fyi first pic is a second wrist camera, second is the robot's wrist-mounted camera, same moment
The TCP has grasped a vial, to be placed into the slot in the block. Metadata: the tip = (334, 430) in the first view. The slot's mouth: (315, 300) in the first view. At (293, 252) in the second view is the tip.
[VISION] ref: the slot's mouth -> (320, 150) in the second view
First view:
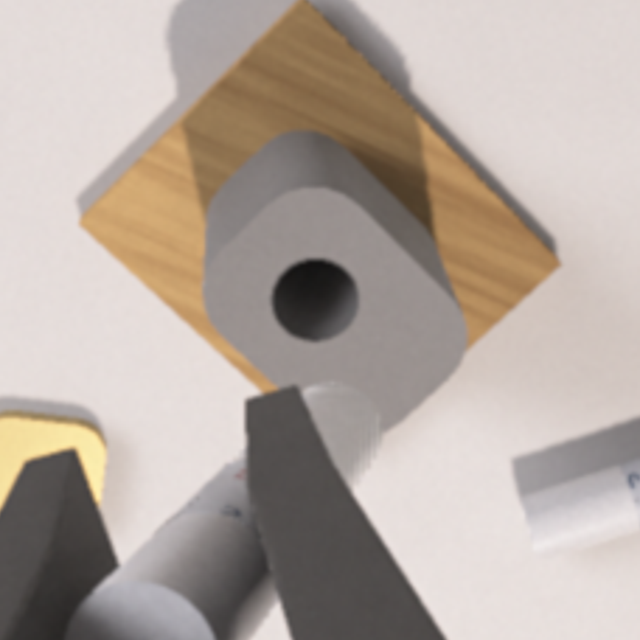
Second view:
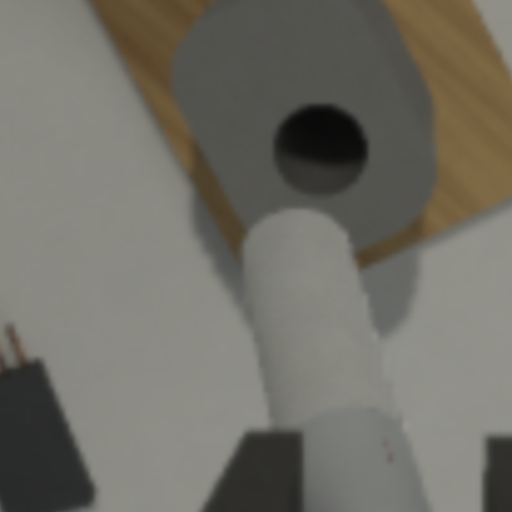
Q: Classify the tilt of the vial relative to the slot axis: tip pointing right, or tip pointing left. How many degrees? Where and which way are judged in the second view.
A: left, 11°
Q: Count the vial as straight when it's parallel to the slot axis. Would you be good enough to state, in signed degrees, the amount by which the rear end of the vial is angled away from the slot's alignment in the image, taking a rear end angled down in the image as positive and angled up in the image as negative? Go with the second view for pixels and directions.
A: +14°
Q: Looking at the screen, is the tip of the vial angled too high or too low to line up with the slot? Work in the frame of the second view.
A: Too high
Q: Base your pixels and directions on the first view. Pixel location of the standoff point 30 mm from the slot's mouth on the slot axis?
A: (327, 382)
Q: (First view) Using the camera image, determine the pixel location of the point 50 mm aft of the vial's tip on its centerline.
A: (214, 571)
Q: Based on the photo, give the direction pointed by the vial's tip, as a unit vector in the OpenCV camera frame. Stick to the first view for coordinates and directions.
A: [0.18, -0.19, 0.96]
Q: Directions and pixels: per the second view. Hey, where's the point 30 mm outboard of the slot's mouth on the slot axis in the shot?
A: (303, 215)
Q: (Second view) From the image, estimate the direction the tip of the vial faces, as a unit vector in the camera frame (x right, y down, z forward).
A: [-0.24, -0.57, 0.79]
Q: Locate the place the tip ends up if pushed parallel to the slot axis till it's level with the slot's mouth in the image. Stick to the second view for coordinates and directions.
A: (320, 149)
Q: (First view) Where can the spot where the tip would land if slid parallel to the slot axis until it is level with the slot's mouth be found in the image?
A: (315, 300)
